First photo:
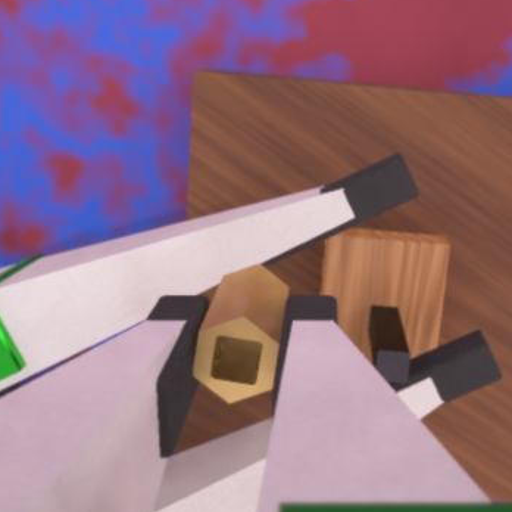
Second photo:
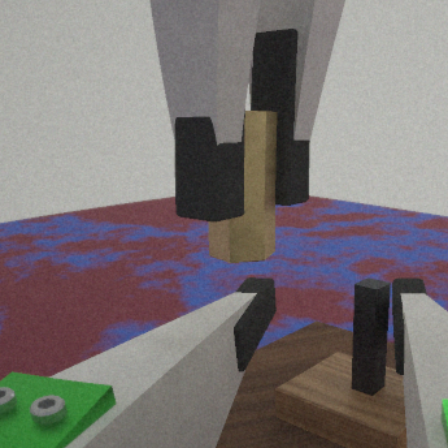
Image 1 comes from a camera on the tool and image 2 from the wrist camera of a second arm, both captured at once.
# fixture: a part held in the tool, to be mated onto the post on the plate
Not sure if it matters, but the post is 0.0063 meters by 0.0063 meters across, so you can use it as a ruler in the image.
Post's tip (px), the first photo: [392, 366]
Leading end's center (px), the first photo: [253, 299]
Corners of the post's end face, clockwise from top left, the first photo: [378, 350], [410, 352], [407, 383], [374, 380]
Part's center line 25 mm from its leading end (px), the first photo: [238, 352]
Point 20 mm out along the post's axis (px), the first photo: [401, 413]
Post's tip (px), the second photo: [372, 283]
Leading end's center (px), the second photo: [242, 254]
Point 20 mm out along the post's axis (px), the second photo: [376, 197]
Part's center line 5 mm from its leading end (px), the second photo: [242, 230]
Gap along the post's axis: 10 mm
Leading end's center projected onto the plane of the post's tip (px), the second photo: [243, 300]
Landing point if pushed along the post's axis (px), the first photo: [257, 282]
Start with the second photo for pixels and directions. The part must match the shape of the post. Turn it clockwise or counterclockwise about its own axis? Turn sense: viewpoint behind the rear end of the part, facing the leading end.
Counterclockwise
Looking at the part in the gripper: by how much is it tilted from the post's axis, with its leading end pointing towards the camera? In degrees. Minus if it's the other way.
0
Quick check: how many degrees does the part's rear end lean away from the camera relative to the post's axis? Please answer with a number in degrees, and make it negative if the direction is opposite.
0
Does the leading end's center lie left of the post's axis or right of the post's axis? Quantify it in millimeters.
Left, 28 mm
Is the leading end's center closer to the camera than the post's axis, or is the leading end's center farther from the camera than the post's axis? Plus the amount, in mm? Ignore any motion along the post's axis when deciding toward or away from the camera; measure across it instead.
Closer, 12 mm
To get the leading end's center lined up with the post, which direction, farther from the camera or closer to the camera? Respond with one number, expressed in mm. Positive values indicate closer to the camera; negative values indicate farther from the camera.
-12
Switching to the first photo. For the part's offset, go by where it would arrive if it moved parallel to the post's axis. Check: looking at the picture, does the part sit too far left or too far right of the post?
Too far left
